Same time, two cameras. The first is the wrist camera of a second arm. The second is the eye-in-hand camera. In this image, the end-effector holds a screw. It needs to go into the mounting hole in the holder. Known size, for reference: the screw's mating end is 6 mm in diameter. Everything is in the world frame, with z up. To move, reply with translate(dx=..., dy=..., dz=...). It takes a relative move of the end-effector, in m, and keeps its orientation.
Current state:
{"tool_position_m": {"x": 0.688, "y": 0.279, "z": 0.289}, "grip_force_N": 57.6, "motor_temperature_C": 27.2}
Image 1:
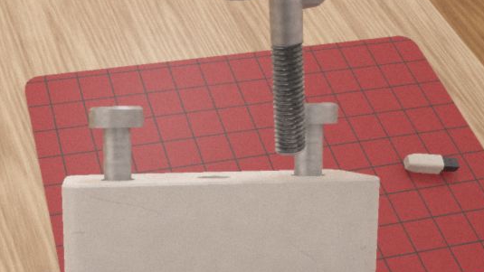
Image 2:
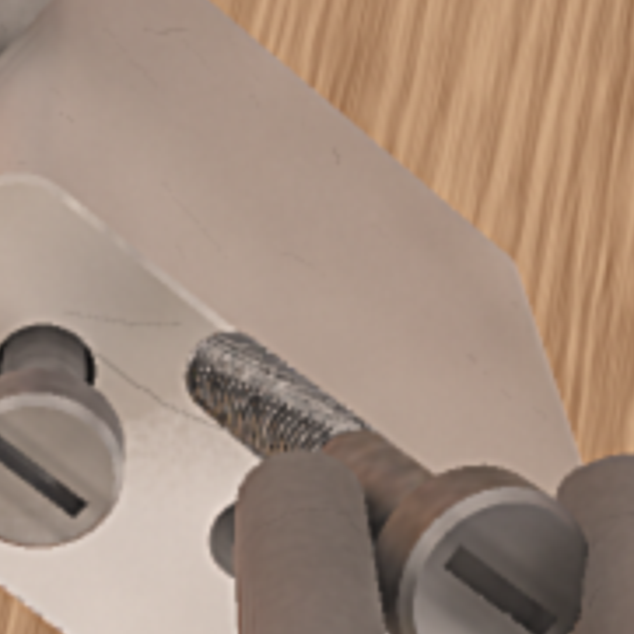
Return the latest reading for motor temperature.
27.2 C
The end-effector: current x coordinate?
0.688 m
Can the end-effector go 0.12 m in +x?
translate(dx=0.120, dy=0.000, dz=0.000)
